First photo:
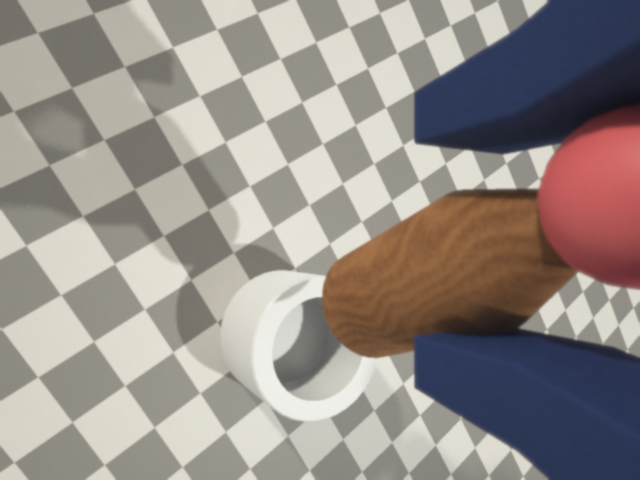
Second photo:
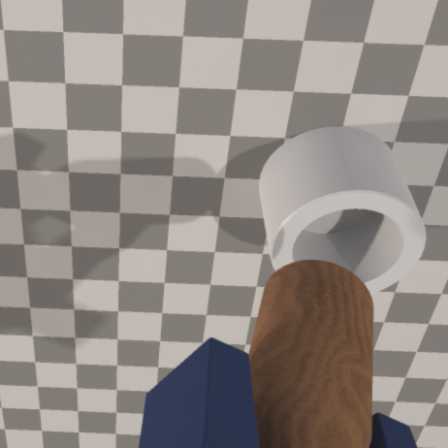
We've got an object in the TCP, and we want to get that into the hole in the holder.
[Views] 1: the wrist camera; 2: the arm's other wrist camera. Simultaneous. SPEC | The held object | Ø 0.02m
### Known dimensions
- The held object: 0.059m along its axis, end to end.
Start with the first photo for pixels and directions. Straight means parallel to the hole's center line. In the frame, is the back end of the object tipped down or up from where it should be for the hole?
up

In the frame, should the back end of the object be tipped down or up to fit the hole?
down

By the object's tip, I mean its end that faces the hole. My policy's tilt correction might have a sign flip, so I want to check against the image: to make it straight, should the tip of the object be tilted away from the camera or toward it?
The tip should be tilted toward the camera.

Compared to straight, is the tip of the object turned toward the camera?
No

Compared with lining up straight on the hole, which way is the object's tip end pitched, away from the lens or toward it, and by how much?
Away from the lens, 7°

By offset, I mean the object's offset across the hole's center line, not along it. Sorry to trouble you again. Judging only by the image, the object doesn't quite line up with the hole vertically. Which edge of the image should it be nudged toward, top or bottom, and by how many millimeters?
Bottom, 12 mm

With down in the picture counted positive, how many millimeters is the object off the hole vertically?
-12 mm

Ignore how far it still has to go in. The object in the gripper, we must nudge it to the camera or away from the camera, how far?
Away from the camera, 5 mm.

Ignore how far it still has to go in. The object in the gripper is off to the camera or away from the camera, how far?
To the camera, 5 mm.

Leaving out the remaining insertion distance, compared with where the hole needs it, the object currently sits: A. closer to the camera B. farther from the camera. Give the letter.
A
